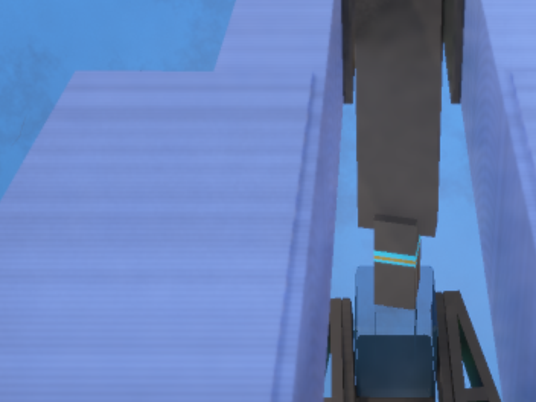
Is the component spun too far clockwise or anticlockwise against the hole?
clockwise

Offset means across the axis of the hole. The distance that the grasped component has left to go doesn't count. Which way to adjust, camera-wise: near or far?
Far.

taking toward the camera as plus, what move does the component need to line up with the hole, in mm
-1.6 mm
